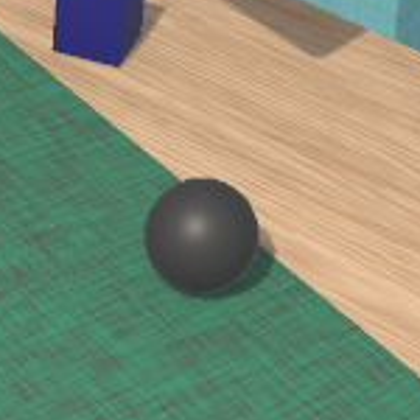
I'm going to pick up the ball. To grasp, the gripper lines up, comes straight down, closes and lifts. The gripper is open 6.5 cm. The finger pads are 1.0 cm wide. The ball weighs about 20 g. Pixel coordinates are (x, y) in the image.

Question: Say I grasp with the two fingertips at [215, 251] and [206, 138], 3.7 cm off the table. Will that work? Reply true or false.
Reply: false
